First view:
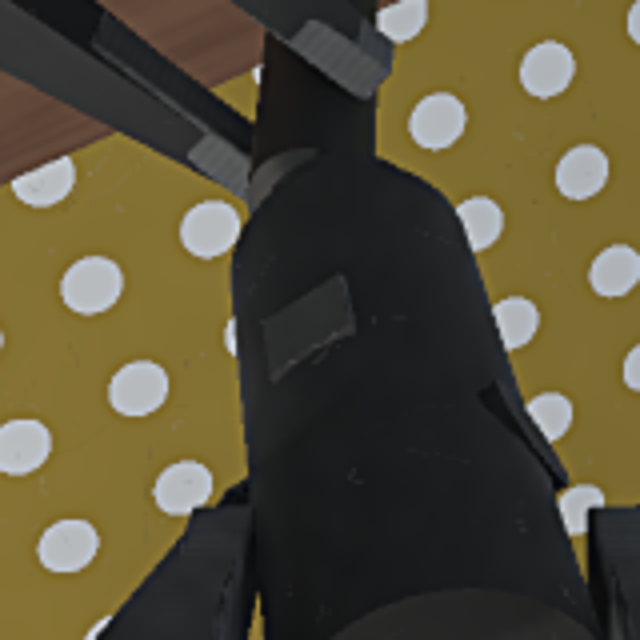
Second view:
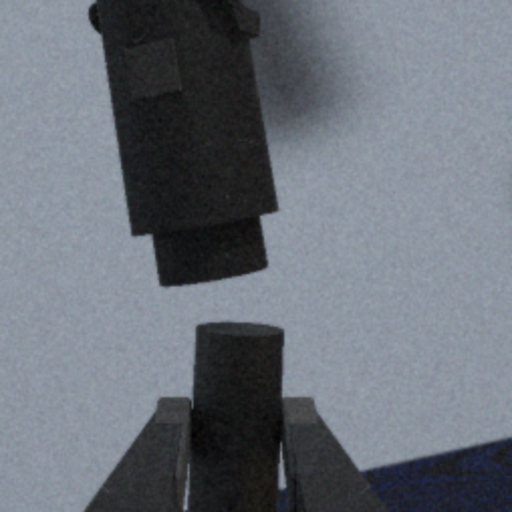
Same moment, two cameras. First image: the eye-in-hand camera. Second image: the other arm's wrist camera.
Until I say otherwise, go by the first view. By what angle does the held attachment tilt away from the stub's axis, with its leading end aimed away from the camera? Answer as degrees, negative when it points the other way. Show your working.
Leading end at (342, 227)
50 mm back along its center line: (395, 477)
If it were straight, that would be at (329, 540)
The difference has a component of 58.0 px closer to the camera
At about 7.02 px/mm, that's 58.0 / 7.02 = 8.3 mm
Its rear end leans asin(8.3 / 50) = 10° that way, so its leading end points farther from the camera
So: +10

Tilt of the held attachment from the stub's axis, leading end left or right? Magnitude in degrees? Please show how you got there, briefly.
Leading end at (342, 227)
50 mm back along its center line: (395, 477)
If it were straight, that would be at (329, 540)
The difference has a component of 61.8 px right
At about 9.76 px/mm, that's 61.8 / 9.76 = 6.3 mm
Its rear end leans asin(6.3 / 50) = 7° that way, so its leading end points left
So: Left, 7°

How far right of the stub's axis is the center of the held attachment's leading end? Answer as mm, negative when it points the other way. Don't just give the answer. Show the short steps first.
Leading end at (342, 227), stub at (310, 200)
Gap along the axis ≈ 9.6 mm
Pushed straight on, it lands at (344, 180)
Its miss has a component of 32.1 px right
Scale that way ≈ 7.54 px/mm
Offset = 32.1 / 7.54 = 4.3 mm
So: +4.3

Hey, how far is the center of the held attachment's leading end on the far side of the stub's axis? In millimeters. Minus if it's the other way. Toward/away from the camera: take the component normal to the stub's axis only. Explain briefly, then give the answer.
The first view: leading end at (342, 227), stub at (310, 200)
The second view: leading end at (214, 276), stub at (240, 328)
Let g be the gap along the axis, d the offset away from the first view's camera, and s the offset to the right in the first view
s ≈ 4.3 mm
In the first view it looks 3.1 mm out along the axis: 0.62 g + 0.78 d - 0.01 s = 3.1
In the second view it looks 9.7 mm out along the axis: 0.99 g + 0.09 d + 0.12 s = 9.7
Solving: g = 9.6 mm, d = -3.6 mm
So: -3.6

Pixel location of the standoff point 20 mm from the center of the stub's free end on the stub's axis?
(304, 303)

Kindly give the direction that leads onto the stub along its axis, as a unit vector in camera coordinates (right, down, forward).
[0.02, -0.46, 0.89]

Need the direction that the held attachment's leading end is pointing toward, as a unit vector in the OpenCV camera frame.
[-0.12, -0.31, 0.94]

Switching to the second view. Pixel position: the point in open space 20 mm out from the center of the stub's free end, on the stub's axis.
(244, 224)

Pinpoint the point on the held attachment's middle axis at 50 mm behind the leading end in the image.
(174, 30)

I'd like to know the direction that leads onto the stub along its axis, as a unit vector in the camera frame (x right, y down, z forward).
[-0.04, 0.99, -0.13]

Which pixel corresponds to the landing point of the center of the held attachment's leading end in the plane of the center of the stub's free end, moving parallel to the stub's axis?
(212, 326)
